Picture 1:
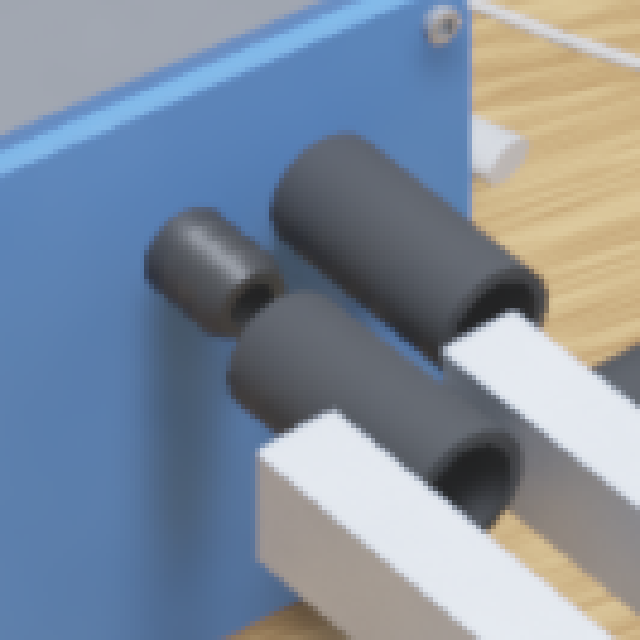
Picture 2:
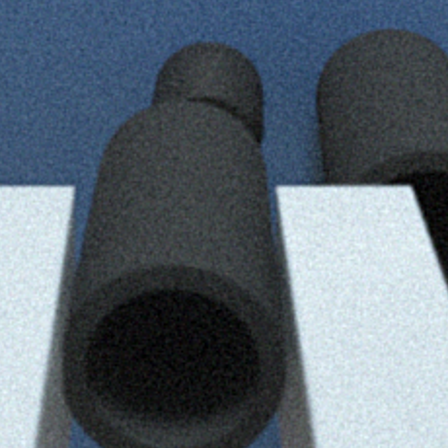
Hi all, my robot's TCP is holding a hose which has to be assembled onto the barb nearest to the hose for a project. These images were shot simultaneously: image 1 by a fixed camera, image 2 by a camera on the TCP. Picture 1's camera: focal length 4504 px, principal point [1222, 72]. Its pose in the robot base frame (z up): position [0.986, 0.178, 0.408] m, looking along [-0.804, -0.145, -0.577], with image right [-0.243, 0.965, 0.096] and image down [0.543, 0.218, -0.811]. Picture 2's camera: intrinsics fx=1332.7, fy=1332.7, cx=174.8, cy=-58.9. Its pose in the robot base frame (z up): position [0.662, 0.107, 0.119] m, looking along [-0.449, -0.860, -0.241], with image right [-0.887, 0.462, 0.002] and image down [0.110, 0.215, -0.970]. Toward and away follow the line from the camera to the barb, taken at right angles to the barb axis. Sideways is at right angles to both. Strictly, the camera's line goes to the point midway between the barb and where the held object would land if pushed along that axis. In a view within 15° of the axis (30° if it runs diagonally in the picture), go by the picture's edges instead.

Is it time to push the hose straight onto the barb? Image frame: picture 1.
No. Tilt the hose's tail end 2° toward the bottom of the picture, pivoting on its leading end. Move the hose 0.002 m toward the top of the picture. Then guide it straight on.
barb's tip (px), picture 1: [252, 305]
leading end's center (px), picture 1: [282, 351]
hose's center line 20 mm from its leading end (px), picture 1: [389, 433]
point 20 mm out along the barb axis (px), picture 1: [354, 390]
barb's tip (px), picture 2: [204, 140]
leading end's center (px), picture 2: [182, 179]
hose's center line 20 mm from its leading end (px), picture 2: [177, 277]
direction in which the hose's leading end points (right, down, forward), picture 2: [0.03, -0.22, 0.97]
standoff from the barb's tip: 0.008 m
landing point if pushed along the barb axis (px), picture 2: [186, 145]
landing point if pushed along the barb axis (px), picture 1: [240, 315]

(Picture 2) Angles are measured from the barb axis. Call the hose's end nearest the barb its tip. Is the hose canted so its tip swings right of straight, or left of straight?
Left

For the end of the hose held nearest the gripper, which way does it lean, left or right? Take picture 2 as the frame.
right

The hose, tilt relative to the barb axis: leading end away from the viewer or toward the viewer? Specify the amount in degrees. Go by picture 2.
1° away

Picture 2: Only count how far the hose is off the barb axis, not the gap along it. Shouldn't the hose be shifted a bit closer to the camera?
Yes

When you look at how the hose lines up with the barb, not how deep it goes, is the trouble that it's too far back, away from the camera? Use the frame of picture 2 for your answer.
Yes
